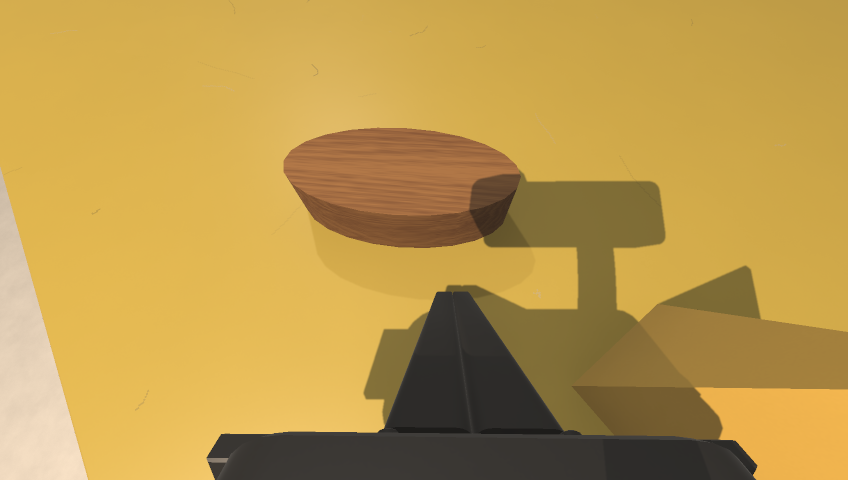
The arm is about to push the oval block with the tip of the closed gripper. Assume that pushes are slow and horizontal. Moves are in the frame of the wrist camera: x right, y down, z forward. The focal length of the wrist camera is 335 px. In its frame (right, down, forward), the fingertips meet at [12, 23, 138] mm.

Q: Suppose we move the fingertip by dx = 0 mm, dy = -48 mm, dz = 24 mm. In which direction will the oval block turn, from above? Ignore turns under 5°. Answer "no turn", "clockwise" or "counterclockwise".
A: counterclockwise
